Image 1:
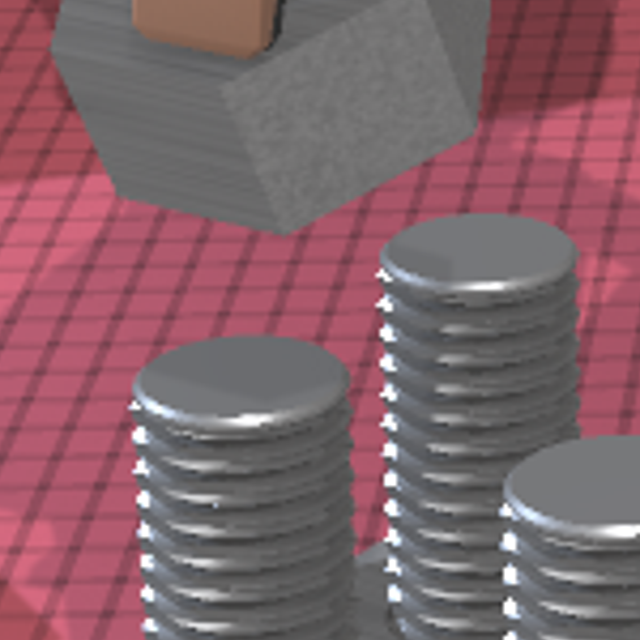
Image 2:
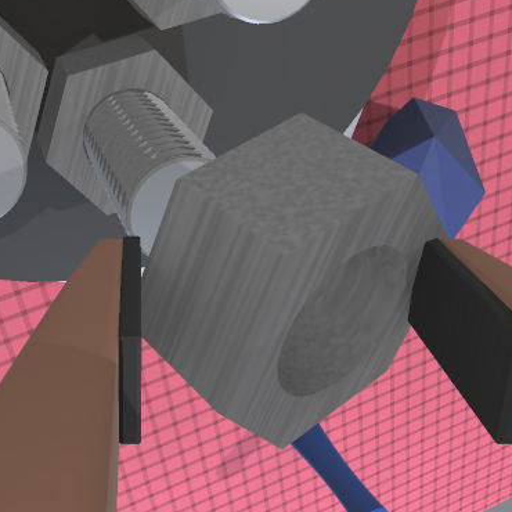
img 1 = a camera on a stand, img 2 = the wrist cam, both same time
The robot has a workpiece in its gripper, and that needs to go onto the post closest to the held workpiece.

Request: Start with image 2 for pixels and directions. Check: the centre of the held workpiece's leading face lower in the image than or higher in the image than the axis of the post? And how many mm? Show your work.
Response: Leading end at [243, 247], post at [184, 213]
Gap along the axis ≈ 32.7 mm
Pushed straight on, it lands at [183, 171]
Its miss has a component of 42.0 px up in the image
Scale that way ≈ 4.78 px/mm
Offset = 42.0 / 4.78 = 8.8 mm
Answer: Higher, 8.8 mm
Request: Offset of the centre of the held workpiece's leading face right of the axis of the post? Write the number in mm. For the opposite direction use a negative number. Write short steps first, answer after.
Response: Leading end at [243, 247], post at [184, 213]
Gap along the axis ≈ 32.7 mm
Pushed straight on, it lands at [183, 171]
Its miss has a component of 2.7 px left
Scale that way ≈ 5.0 px/mm
Offset = 2.7 / 5.0 = 0.5 mm
Answer: -0.5
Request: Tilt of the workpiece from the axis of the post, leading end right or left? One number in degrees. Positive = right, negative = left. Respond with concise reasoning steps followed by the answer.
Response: Leading end at [243, 247]
20 mm back along its center line: [342, 321]
If it were straight, that would be at [298, 316]
The difference has a component of 52.6 px right
At about 7.07 px/mm, that's 52.6 / 7.07 = 7.4 mm
Its rear end leans asin(7.4 / 20) = 22° that way, so its leading end points left
Answer: -22
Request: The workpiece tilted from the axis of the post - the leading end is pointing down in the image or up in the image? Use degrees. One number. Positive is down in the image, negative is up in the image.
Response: -8
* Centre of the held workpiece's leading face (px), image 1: [308, 98]
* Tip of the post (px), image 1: [241, 375]
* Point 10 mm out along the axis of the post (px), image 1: [237, 290]
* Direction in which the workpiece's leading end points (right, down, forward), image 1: [0.19, 0.75, 0.63]
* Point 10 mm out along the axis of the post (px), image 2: [200, 235]
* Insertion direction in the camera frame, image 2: [-0.23, -0.43, 0.87]
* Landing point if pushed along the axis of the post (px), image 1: [319, 382]
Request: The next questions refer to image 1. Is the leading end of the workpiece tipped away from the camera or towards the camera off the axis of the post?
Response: Away
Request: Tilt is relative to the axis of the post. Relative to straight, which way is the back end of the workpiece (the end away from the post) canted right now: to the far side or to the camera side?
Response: Camera side
